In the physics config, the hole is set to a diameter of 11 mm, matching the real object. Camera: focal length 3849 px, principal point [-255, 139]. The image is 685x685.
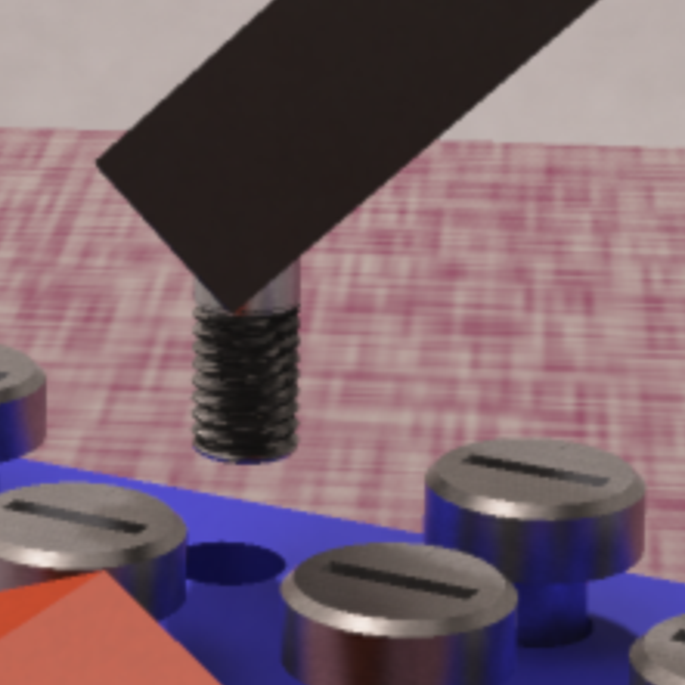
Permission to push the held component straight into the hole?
Not yet. Move the held component 1.6 mm left. Then guide it straight in.
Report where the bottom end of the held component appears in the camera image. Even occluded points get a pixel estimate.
[244, 447]
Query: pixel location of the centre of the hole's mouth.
[226, 563]
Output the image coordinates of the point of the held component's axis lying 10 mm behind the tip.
[246, 343]
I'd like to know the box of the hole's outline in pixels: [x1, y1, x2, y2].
[166, 541, 286, 585]
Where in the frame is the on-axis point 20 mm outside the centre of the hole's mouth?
[228, 357]
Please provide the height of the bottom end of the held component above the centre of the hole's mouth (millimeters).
11.2 mm
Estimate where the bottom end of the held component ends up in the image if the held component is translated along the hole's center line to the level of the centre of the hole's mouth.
[243, 561]
